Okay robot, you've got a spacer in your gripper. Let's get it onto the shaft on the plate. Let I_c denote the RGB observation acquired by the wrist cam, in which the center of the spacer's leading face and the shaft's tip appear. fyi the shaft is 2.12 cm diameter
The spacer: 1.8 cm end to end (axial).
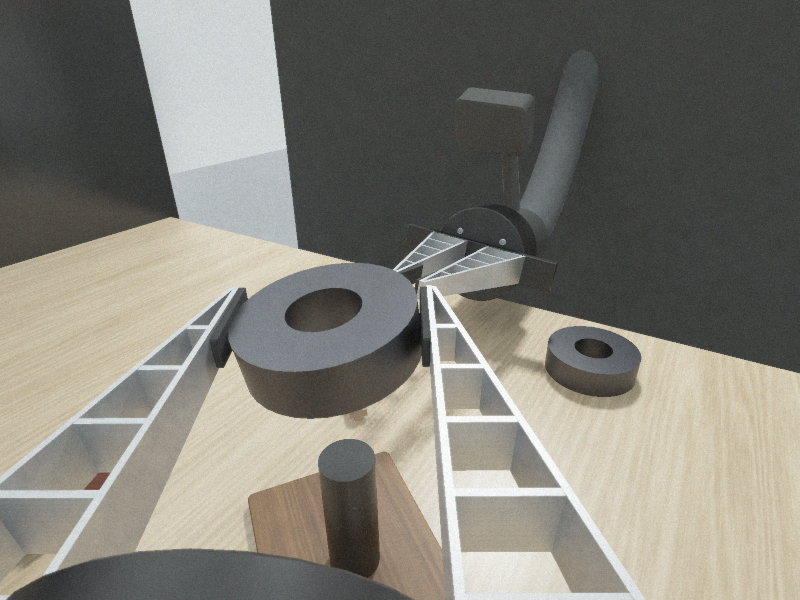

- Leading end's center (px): (335, 353)
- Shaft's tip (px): (346, 459)
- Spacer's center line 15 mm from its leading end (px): (325, 316)
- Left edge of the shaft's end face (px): (317, 462)
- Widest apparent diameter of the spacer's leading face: 181 px
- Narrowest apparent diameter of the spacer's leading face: 109 px
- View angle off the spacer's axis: 53°
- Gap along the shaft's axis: 44.9 mm
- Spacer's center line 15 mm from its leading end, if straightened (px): (331, 313)
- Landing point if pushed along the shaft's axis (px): (343, 452)
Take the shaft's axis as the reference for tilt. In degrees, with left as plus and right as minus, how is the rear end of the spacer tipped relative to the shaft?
+7°
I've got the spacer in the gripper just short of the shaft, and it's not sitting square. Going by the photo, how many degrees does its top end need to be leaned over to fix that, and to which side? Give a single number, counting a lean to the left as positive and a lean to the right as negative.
-7°
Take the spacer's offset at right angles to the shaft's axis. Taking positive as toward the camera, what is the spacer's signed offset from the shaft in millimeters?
-3.4 mm
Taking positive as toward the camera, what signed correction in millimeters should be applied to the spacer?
+3.4 mm
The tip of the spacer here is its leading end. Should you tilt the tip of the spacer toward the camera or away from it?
toward
